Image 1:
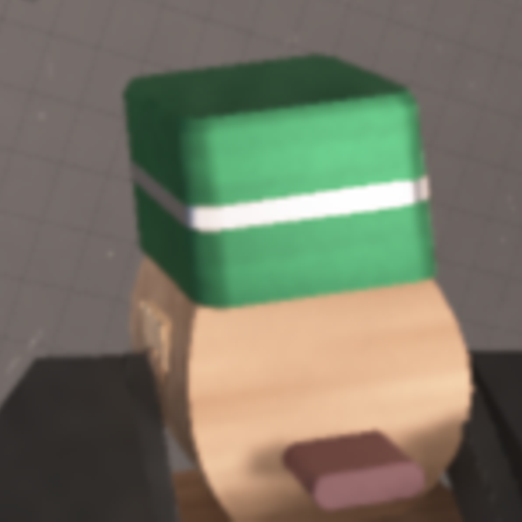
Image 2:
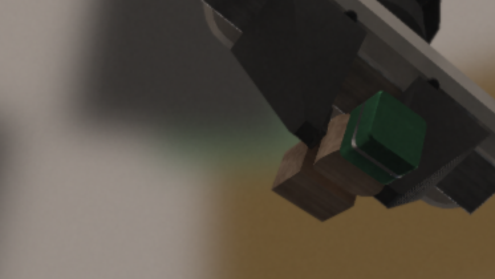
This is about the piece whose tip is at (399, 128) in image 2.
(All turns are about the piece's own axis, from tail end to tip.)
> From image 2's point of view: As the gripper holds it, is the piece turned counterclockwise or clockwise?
counterclockwise
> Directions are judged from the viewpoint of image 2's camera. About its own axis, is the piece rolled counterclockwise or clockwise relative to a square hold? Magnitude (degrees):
8.9° counterclockwise
